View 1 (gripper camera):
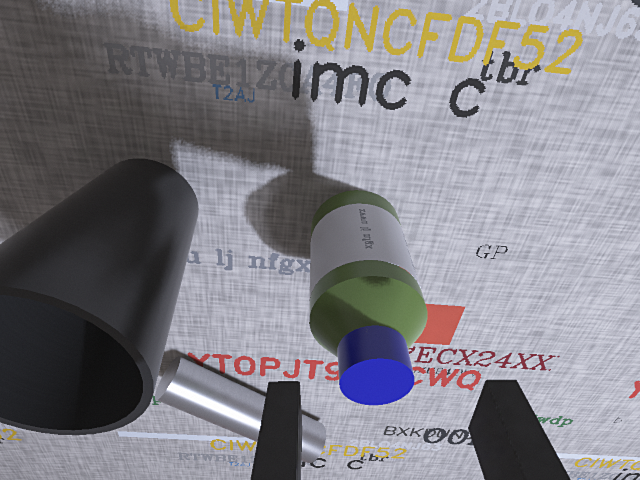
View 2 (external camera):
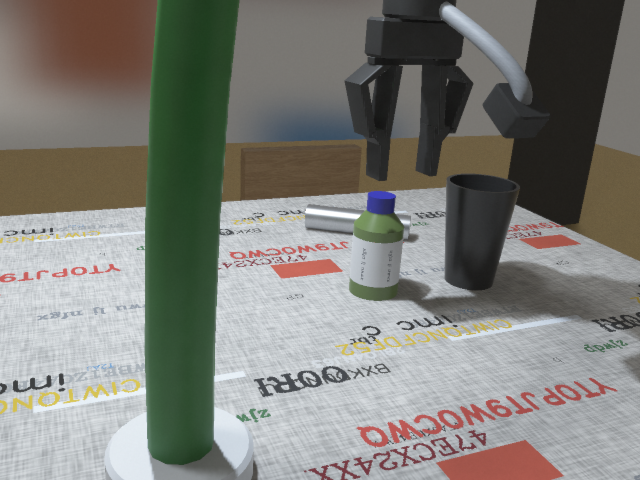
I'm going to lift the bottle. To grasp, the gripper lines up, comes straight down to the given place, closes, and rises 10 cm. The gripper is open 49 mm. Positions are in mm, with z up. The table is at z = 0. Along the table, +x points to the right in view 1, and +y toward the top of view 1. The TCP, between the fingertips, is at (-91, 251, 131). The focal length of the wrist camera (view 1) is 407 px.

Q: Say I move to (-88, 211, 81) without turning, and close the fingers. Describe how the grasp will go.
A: It's held firmly, and lifts cleanly.
